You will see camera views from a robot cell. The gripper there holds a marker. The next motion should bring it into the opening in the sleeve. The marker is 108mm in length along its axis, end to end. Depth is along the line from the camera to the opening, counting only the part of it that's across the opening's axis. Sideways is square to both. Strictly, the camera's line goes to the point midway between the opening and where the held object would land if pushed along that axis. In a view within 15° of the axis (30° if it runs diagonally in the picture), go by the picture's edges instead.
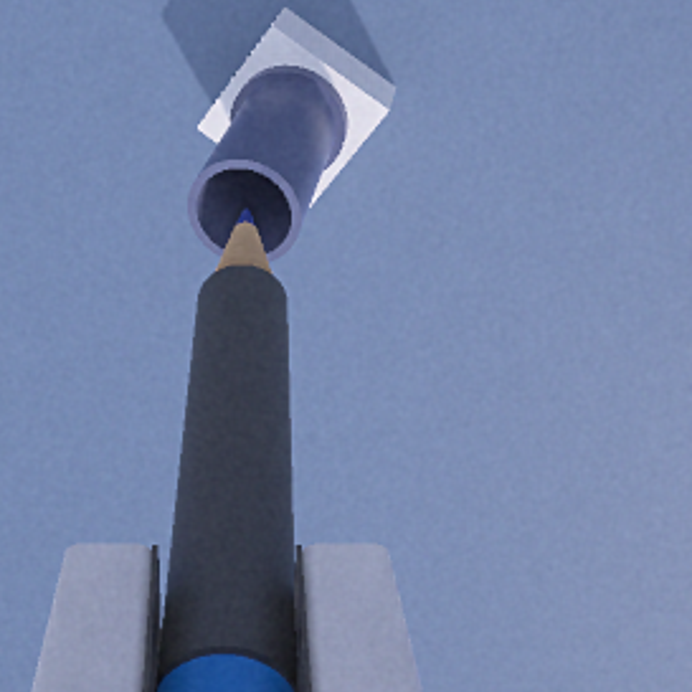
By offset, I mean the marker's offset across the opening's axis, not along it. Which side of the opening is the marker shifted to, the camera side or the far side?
The camera side, 4 mm.
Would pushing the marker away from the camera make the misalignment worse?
No
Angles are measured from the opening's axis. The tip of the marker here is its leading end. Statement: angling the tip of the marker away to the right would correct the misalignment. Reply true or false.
true
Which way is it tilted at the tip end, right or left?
left
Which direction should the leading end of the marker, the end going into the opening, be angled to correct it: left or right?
right
